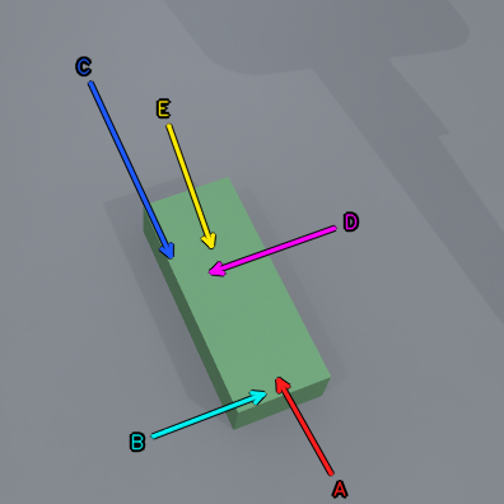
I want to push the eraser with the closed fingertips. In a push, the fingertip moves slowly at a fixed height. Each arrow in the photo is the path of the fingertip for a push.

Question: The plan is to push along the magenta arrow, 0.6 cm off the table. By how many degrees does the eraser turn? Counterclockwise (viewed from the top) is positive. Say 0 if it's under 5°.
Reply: 27
